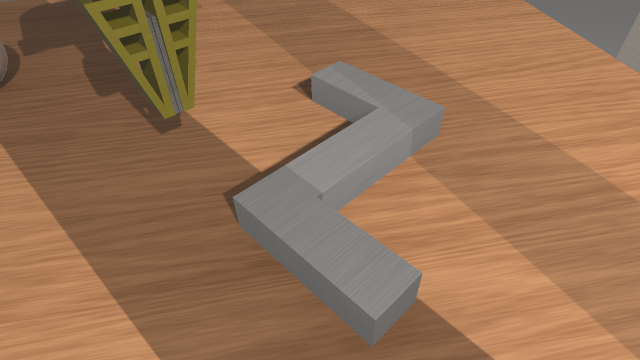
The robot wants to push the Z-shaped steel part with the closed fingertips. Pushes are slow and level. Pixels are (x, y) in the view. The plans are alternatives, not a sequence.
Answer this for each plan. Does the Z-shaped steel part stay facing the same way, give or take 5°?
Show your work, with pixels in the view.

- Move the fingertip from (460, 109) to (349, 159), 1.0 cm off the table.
Center of mass: (351, 161)
Looking along the push, its line passes 0.1 cm right of the center of mass.
That leaves almost no lever to turn it.
Answer: Yes

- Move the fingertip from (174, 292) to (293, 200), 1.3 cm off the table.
Center of mass: (351, 161)
The line of the push goes through the center of mass.
That leaves almost no lever to turn it.
Answer: Yes

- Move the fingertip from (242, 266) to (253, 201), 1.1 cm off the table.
Center of mass: (351, 161)
Looking along the push, its line passes 4.6 cm left of the center of mass.
Pushing on the left turns it clockwise.
Answer: No

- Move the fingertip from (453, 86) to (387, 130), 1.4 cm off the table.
Center of mass: (351, 161)
The line of the push goes through the center of mass.
That leaves almost no lever to turn it.
Answer: Yes

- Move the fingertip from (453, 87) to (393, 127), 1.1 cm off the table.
Center of mass: (351, 161)
Looking along the push, its line passes 0.2 cm right of the center of mass.
That leaves almost no lever to turn it.
Answer: Yes

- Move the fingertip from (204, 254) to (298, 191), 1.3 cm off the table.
Center of mass: (351, 161)
The line of the push goes through the center of mass.
That leaves almost no lever to turn it.
Answer: Yes
